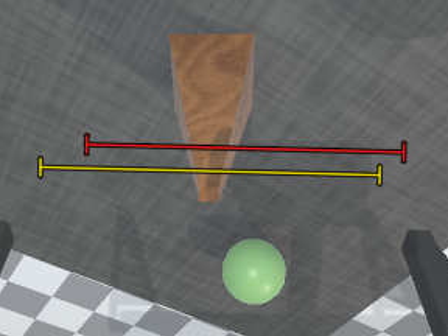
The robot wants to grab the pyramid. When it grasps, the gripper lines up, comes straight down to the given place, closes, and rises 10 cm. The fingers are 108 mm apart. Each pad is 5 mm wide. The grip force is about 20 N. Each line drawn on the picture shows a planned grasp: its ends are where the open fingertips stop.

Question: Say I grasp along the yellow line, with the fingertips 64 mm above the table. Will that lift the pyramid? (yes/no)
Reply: yes
